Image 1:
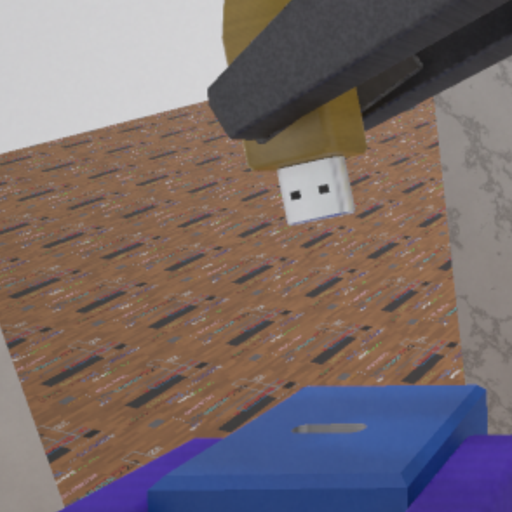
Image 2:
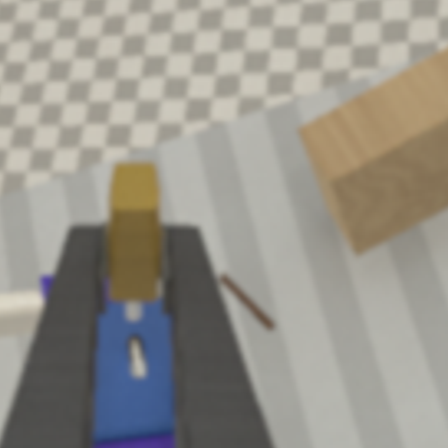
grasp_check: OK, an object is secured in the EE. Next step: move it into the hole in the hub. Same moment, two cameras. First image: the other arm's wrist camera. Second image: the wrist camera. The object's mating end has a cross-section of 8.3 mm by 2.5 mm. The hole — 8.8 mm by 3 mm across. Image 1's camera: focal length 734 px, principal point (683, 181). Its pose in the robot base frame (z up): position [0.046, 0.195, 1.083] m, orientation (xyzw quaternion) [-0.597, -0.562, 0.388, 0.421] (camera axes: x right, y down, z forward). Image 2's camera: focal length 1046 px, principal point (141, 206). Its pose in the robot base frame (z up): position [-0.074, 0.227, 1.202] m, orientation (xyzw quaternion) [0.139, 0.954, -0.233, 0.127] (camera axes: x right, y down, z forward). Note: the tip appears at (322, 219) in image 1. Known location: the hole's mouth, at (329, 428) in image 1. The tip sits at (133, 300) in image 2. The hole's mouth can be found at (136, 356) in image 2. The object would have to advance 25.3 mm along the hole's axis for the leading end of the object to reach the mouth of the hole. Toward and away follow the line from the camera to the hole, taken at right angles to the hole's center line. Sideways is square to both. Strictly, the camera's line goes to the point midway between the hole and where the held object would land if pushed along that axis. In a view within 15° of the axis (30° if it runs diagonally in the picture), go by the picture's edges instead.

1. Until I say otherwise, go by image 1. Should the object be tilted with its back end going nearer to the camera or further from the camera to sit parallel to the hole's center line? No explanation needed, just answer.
Nearer
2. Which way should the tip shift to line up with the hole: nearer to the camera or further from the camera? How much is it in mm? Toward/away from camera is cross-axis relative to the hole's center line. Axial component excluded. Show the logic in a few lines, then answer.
Image 1: tip at (322, 219), hole at (329, 428)
Image 2: tip at (133, 300), hole at (136, 356)
Let g be the gap along the axis, d the offset away from image 1's camera, and s the offset to the right in image 1
s ≈ -0.1 mm
In image 1 it looks 23.9 mm out along the axis: 0.95 g + 0.32 d = 23.9
In image 2 it looks -0.2 mm across the axis (right is positive): 0.84 d + 0.54 s = -0.2
Solving: g = 25.2 mm, d = -0.2 mm
So: 0.2 mm further
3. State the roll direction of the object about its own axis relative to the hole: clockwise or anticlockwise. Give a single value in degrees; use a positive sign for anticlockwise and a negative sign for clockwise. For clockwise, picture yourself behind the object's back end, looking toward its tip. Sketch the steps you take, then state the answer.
Across its tip, its midline runs from (291, 225) to (353, 212)
Matched to the hole, that would run from (288, 226) to (356, 212)
So it's rolled about 8° clockwise
So: -8
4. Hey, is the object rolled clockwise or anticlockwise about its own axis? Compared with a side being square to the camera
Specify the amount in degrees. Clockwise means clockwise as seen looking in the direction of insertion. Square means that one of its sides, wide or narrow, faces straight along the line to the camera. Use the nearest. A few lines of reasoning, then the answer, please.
Across its tip, its midline runs from (291, 225) to (353, 212)
Square to the camera, that would run from (283, 226) to (359, 212)
So it's rolled about 34° clockwise
So: 34° clockwise
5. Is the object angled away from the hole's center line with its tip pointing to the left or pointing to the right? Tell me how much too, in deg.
9° right
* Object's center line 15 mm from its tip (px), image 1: (297, 95)
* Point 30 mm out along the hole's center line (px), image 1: (321, 179)
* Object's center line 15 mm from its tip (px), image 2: (134, 244)
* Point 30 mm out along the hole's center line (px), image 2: (134, 288)
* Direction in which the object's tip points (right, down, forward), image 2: [-0.01, 0.65, 0.76]
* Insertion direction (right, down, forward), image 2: [0.01, 0.49, 0.87]
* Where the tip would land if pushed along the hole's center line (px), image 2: (135, 356)
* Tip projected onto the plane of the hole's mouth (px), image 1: (328, 429)
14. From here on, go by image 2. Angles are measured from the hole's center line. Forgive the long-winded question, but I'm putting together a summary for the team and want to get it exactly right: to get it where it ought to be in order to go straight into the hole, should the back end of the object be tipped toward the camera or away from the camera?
Toward
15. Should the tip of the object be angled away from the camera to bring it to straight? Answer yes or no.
yes
